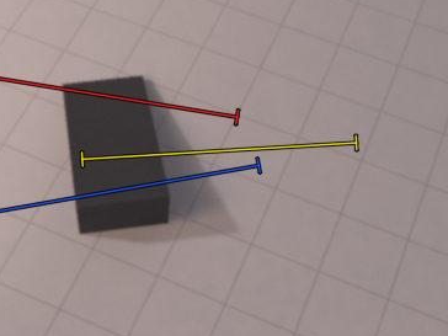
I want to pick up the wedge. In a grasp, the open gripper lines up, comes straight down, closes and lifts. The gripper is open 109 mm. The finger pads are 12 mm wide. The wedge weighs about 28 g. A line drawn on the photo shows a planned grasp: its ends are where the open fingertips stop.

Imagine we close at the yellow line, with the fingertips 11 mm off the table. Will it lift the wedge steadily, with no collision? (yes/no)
no
